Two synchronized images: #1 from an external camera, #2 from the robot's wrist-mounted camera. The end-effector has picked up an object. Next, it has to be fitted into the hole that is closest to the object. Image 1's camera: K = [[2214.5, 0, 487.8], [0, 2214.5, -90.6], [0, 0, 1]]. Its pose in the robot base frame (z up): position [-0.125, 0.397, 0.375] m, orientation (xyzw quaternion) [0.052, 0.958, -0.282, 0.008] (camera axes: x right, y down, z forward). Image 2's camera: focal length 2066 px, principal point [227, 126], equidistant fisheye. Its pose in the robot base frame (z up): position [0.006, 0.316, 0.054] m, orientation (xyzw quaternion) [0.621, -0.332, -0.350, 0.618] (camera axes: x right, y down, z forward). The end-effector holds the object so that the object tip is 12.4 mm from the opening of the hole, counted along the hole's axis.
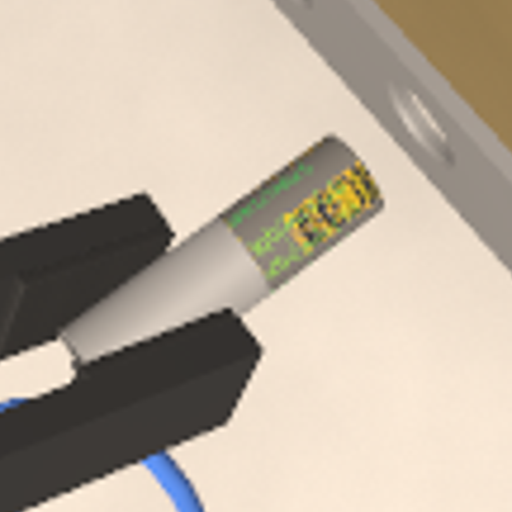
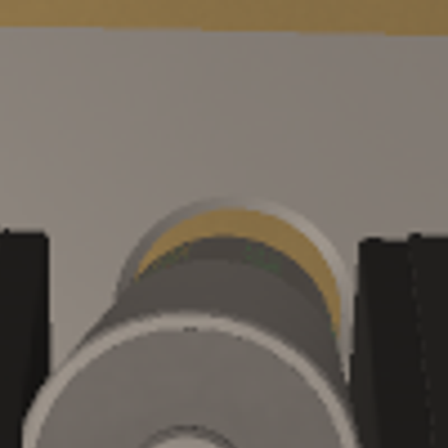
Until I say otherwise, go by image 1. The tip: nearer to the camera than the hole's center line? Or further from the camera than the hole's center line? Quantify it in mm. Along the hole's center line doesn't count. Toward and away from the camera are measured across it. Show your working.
Tip at [357, 170], hole at [420, 123]
Gap along the axis ≈ 12.4 mm
Pushed straight in, it lands at [421, 123]
Its miss has a component of 1.1 px nearer to the camera
Scale that way ≈ 1.49 px/mm
Offset = 1.1 / 1.49 = 0.7 mm
Final answer: nearer, 0.7 mm
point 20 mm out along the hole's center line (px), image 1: [316, 199]
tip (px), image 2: [224, 345]
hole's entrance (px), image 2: [234, 316]
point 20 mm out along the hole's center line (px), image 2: [230, 349]
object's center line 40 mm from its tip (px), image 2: [198, 445]
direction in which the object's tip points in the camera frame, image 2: [0.03, -0.01, 1.00]
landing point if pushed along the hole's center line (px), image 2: [227, 325]
